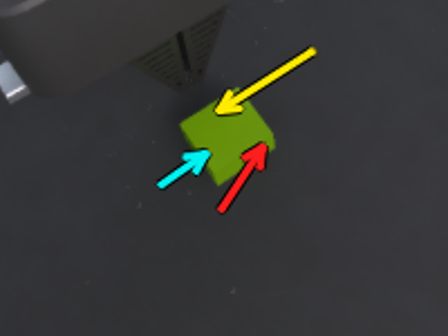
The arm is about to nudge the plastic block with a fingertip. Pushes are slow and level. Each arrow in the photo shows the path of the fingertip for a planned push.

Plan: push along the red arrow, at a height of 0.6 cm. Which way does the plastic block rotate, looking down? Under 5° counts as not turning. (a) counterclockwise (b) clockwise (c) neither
a
